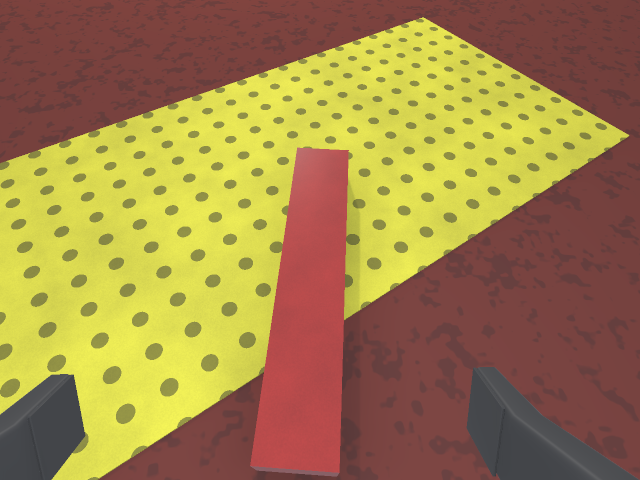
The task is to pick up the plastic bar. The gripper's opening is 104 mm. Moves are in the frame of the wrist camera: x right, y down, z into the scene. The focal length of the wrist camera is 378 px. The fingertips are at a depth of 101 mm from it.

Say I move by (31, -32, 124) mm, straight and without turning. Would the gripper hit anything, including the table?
No

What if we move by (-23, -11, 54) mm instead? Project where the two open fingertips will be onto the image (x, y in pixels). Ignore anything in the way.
(108, 321) and (362, 317)

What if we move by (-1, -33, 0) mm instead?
(77, 281) and (467, 276)

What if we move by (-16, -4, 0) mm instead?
(20, 391) and (410, 384)
